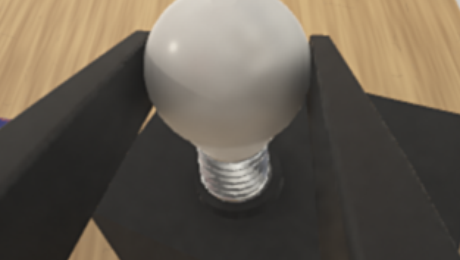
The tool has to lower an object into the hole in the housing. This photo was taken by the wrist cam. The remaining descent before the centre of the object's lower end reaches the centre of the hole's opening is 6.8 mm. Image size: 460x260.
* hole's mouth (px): (237, 173)
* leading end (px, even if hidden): (234, 174)
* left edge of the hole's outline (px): (204, 180)
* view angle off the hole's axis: 35°
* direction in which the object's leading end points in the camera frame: [0.01, 0.80, 0.60]
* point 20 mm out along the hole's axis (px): (227, 126)
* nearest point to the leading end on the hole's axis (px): (234, 158)
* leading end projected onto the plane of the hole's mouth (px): (238, 189)
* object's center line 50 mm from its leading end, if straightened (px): (200, 20)
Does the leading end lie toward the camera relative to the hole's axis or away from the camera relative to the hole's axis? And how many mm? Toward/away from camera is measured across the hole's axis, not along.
toward, 5.0 mm
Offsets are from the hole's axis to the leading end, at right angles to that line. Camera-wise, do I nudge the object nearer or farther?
farther
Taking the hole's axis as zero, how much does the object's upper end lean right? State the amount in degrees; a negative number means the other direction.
5
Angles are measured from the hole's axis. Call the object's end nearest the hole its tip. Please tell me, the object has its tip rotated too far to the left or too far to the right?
Too far to the left.
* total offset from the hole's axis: 5.1 mm
